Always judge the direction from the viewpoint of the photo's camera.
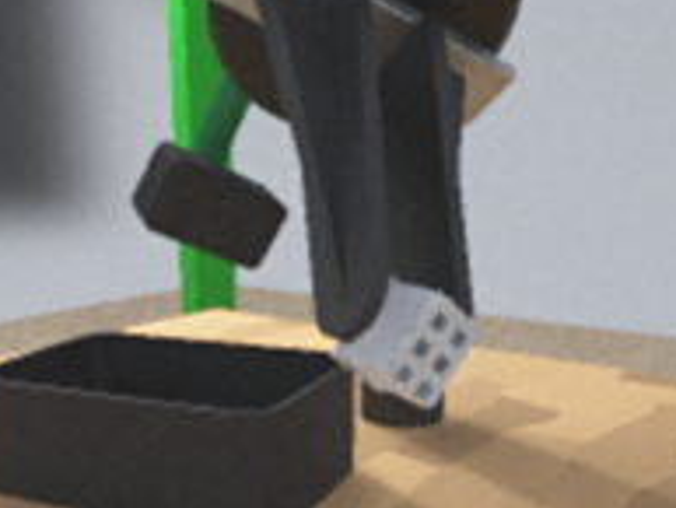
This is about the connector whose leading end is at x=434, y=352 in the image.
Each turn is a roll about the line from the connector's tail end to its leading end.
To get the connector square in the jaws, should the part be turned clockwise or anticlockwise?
anticlockwise
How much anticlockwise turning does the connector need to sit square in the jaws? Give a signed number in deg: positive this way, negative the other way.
+16
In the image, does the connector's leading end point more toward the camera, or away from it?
toward
